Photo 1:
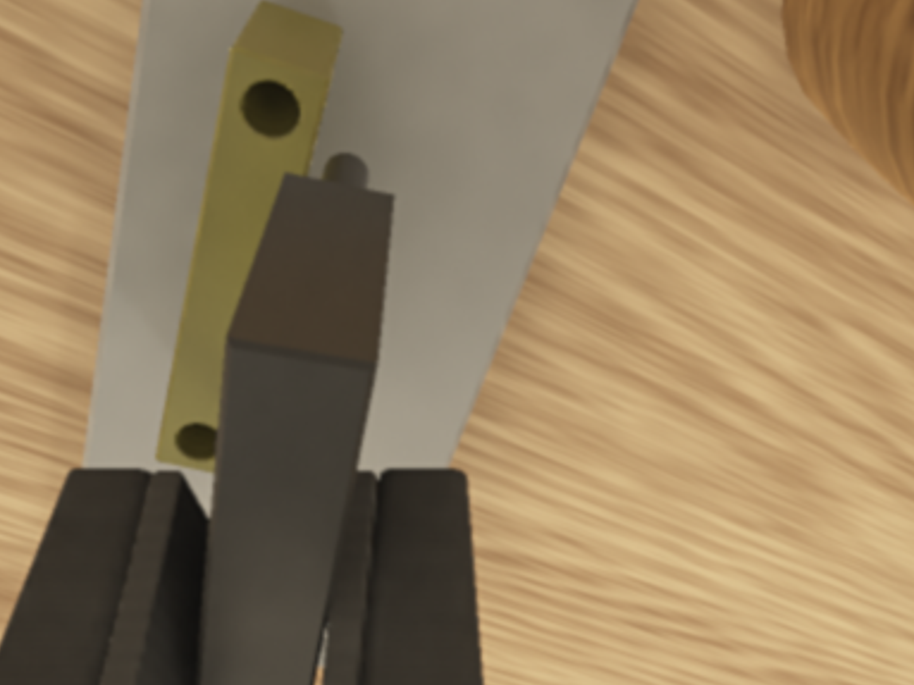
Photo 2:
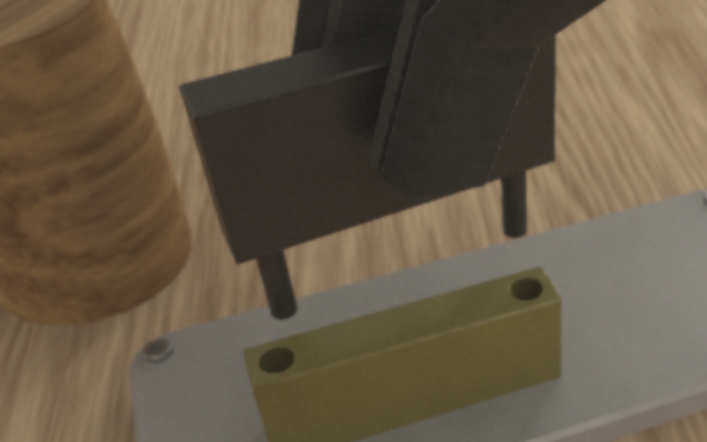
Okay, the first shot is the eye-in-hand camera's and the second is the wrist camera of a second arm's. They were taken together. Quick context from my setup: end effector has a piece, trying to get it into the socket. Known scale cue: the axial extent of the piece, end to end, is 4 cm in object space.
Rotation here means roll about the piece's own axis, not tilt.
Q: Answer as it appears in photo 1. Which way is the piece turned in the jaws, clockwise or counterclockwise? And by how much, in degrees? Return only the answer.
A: 14° clockwise
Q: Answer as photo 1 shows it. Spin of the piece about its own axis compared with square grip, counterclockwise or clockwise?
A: Clockwise
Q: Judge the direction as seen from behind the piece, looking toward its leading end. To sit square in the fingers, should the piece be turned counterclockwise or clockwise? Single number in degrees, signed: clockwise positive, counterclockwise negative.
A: -14
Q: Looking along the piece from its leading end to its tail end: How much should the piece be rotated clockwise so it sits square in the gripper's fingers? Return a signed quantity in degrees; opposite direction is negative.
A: 14
